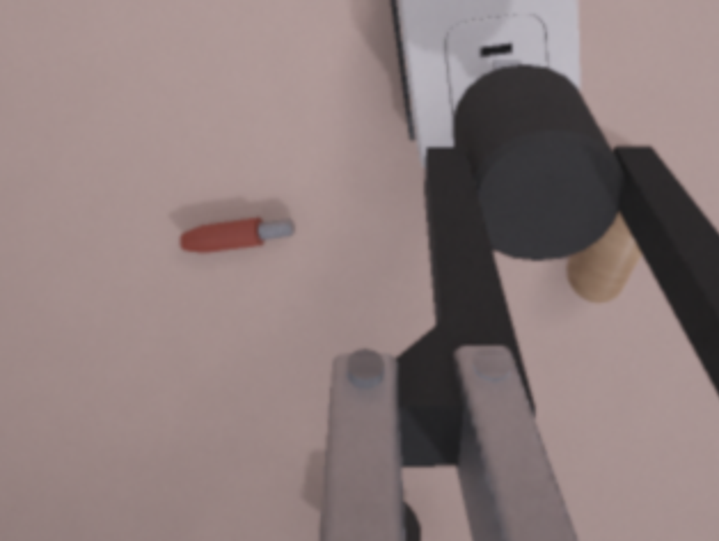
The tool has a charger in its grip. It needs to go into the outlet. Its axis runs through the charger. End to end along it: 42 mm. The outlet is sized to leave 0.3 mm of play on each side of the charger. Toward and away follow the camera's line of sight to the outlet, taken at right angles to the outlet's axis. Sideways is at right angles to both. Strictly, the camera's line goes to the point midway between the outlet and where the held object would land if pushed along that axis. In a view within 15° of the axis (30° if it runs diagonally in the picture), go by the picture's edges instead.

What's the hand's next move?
Turn the charger 9° counterclockwise, as seen from its back end. Then guide it straight in.
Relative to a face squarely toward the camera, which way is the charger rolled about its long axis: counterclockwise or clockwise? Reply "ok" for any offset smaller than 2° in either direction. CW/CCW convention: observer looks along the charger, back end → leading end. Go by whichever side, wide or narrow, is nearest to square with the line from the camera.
clockwise
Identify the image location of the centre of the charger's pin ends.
(503, 87)
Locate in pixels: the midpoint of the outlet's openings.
(498, 74)
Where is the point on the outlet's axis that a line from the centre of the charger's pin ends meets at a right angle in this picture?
(503, 87)
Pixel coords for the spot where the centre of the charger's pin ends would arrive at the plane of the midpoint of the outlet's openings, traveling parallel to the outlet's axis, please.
(498, 73)
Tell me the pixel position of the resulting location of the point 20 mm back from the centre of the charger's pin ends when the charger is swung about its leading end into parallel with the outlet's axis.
(522, 132)
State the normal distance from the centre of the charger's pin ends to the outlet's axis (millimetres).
0.2
